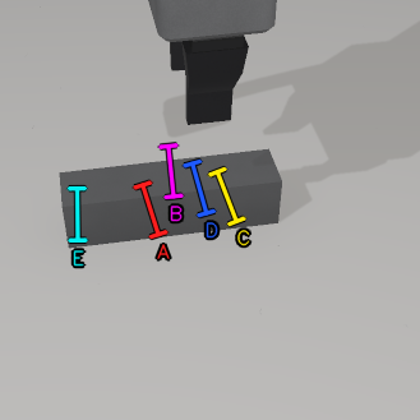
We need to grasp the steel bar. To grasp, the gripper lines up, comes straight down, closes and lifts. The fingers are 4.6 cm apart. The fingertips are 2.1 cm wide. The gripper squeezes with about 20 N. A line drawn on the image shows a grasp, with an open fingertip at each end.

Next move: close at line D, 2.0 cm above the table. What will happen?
It's held firmly, and lifts cleanly.
